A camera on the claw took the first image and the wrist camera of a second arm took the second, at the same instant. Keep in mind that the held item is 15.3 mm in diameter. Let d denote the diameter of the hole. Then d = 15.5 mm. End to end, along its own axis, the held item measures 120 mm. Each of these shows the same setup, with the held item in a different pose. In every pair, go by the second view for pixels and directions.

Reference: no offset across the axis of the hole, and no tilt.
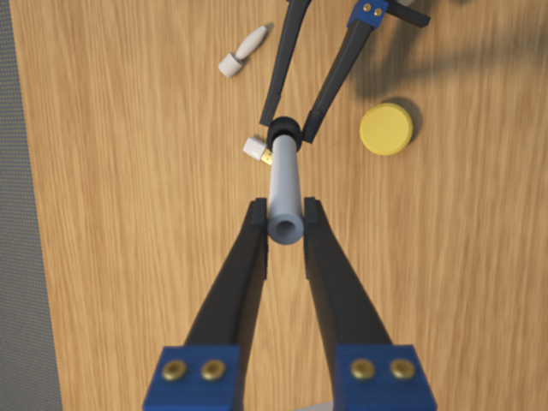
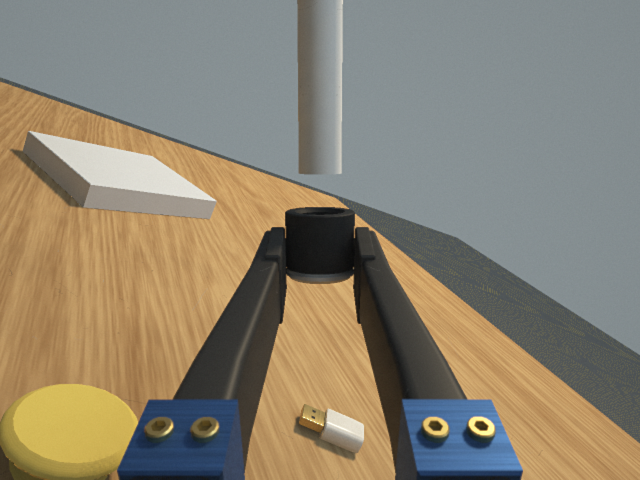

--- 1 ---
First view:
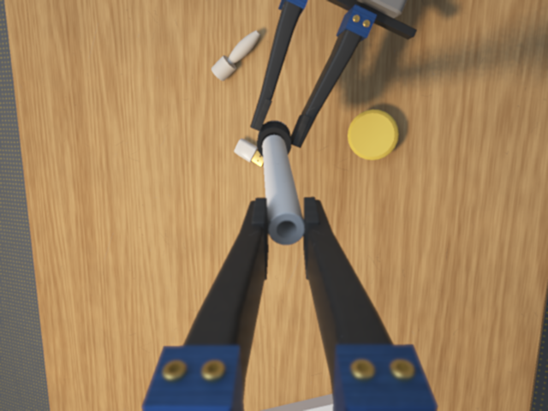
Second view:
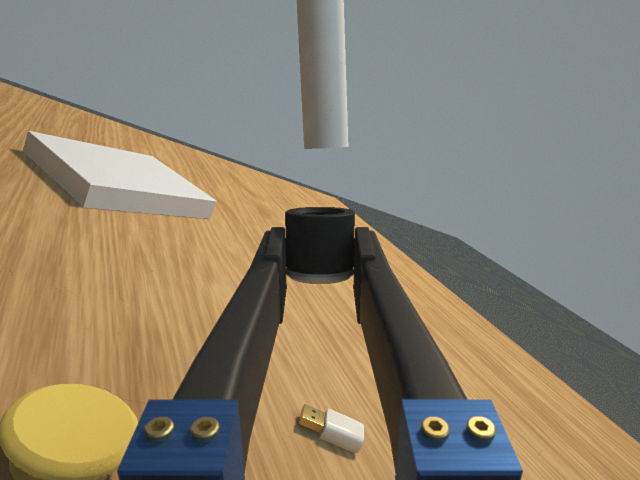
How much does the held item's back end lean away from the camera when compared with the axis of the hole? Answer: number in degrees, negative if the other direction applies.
-1

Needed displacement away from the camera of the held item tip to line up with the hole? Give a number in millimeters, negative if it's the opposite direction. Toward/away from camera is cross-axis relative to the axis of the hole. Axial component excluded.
5

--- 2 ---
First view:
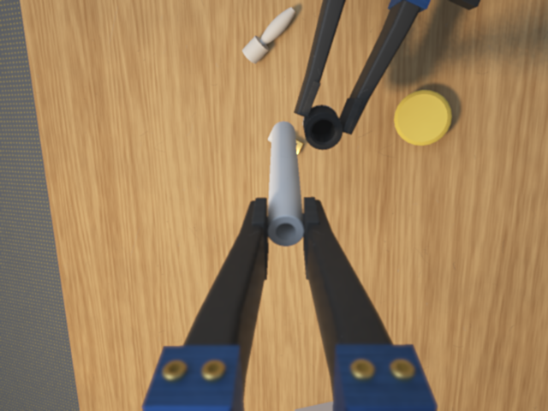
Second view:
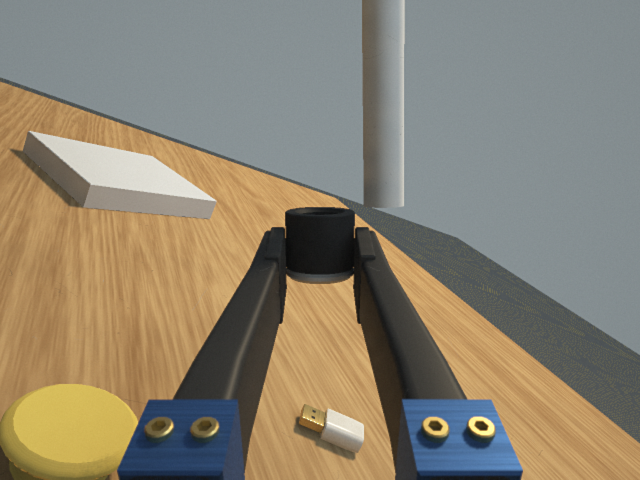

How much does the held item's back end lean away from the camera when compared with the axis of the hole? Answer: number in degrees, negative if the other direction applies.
3

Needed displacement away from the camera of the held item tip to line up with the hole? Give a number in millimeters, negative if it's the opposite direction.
-12

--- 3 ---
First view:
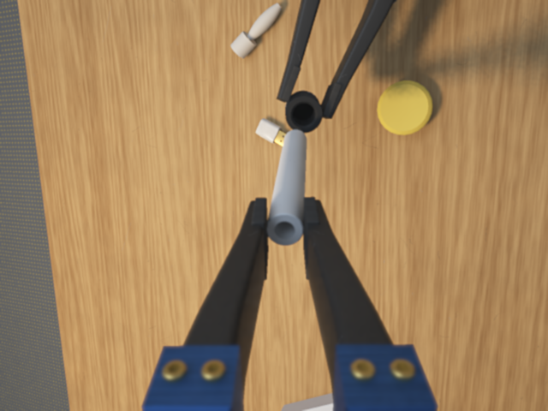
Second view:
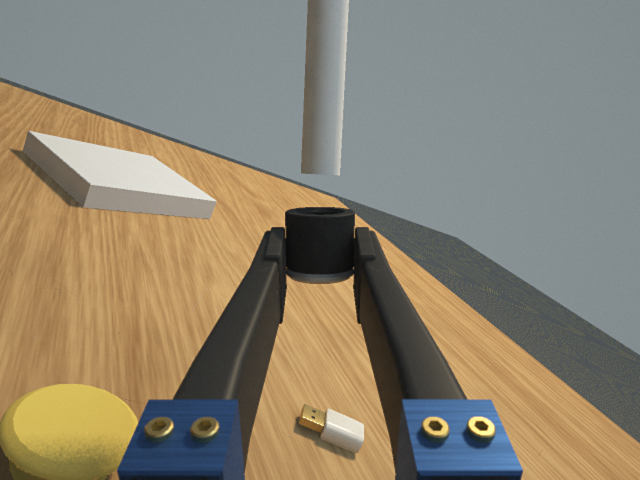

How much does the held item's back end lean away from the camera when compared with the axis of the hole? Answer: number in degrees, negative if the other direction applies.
3

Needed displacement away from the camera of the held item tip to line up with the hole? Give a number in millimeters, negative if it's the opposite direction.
-16

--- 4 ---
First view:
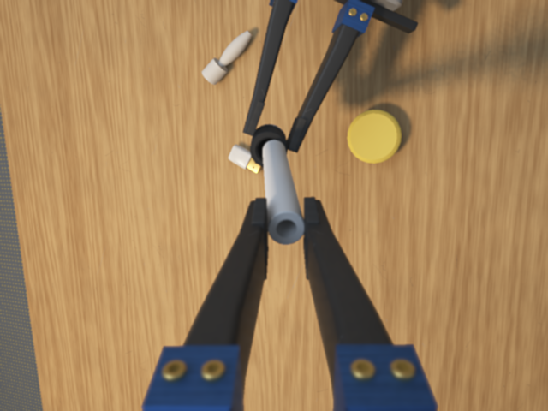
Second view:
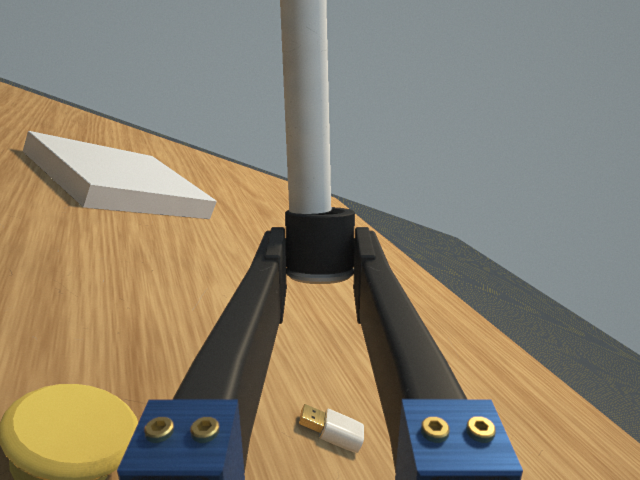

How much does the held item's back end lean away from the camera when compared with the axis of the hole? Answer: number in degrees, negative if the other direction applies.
-2

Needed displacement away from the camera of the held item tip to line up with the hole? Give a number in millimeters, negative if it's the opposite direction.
1

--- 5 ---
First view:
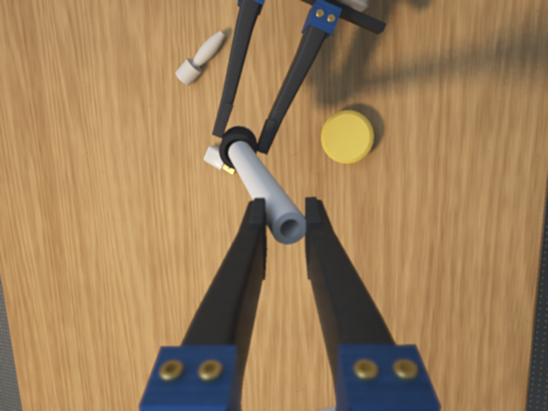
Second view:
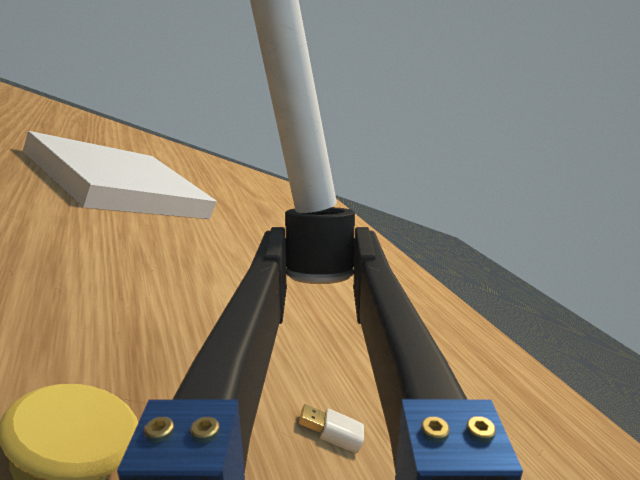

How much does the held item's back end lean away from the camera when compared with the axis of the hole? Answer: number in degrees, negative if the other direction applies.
-6

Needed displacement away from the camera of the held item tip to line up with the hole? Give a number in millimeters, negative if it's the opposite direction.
1
